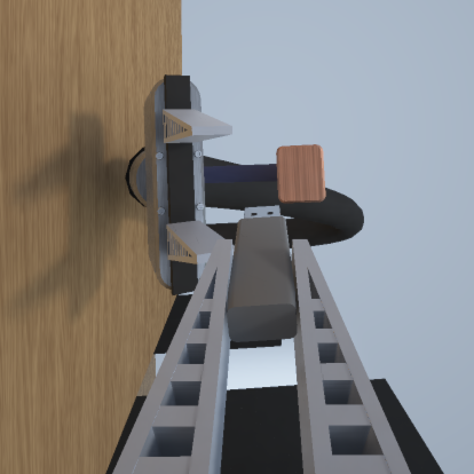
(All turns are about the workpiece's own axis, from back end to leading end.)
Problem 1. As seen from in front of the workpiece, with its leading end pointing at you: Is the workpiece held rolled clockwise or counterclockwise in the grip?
Clockwise
